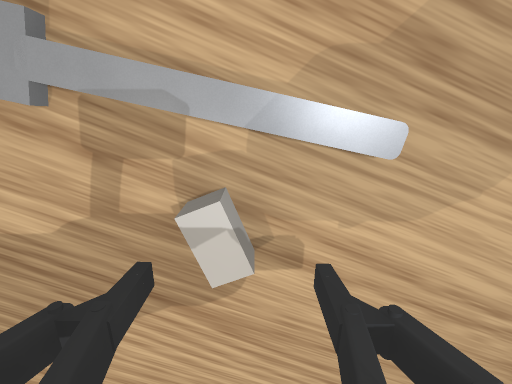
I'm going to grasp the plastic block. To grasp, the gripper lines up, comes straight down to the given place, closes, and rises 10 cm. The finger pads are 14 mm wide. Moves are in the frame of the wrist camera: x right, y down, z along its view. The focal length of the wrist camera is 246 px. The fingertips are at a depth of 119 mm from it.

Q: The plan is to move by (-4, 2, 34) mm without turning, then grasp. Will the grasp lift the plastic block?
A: Yes

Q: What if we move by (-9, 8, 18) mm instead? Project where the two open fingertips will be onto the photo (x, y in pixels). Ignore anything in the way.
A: (149, 278) and (290, 279)

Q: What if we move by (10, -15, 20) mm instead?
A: (186, 235) and (324, 236)
